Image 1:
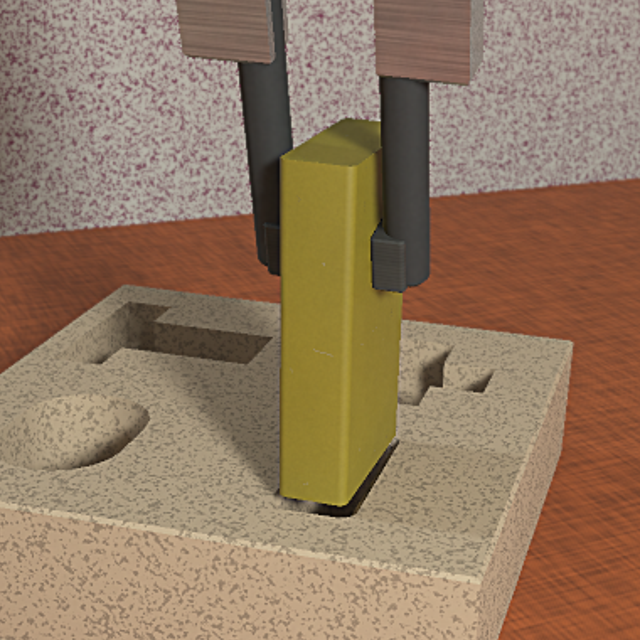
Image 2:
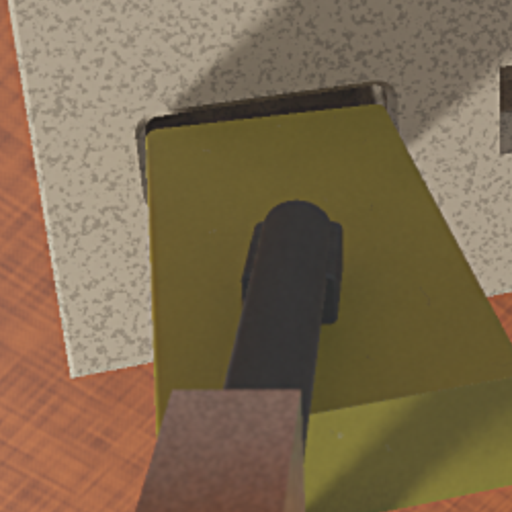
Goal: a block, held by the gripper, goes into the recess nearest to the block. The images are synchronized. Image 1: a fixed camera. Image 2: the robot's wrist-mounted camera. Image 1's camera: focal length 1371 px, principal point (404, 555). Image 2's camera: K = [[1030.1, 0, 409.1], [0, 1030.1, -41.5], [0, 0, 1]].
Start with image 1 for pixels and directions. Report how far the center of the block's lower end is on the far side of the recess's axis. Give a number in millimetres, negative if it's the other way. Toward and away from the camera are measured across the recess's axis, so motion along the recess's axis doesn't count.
-1
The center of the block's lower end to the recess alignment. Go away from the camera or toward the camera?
Away
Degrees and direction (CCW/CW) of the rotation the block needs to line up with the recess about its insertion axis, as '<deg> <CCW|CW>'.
2 CCW
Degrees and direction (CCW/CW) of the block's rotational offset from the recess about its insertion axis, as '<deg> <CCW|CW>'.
2 CW
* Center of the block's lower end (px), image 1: (340, 462)
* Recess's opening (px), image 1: (338, 469)
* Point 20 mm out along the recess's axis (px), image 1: (339, 402)
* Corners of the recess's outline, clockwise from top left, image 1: (329, 428), (394, 438), (347, 515), (274, 504)
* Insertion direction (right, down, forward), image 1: [-0.05, 0.87, 0.49]
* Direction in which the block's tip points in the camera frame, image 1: [-0.05, 0.87, 0.49]
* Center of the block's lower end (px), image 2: (271, 156)
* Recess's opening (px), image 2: (272, 146)
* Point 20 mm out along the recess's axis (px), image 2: (286, 193)
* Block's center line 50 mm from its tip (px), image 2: (309, 298)
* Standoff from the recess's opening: 3 mm
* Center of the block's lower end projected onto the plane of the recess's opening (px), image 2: (269, 150)
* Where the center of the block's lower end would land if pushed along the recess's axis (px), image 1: (340, 471)
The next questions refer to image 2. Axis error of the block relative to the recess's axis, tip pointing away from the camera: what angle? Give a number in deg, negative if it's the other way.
0
